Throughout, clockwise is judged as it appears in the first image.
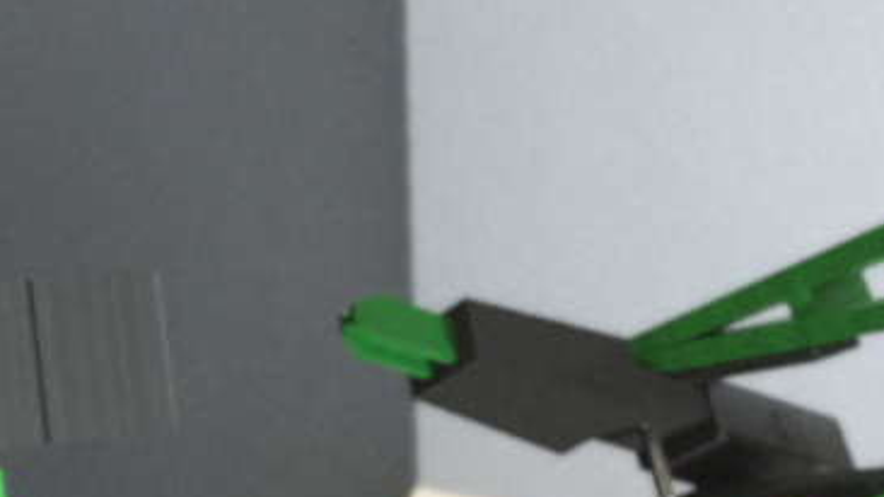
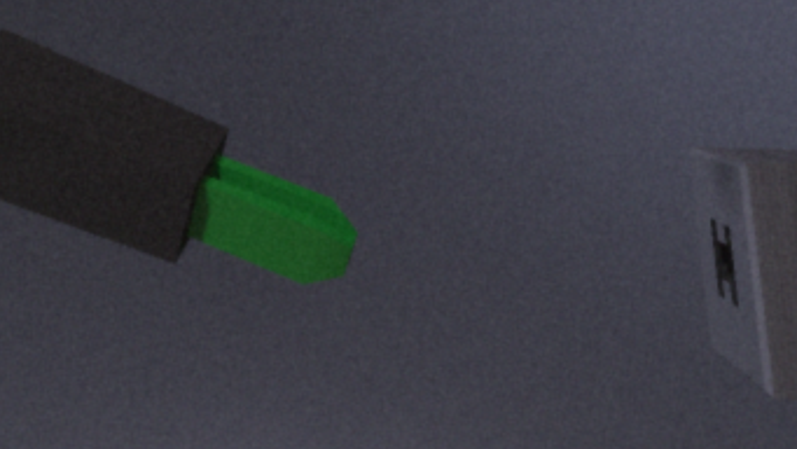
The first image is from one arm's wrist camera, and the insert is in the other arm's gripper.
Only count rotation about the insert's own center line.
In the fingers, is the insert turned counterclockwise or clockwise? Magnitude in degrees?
counterclockwise, 17 deg
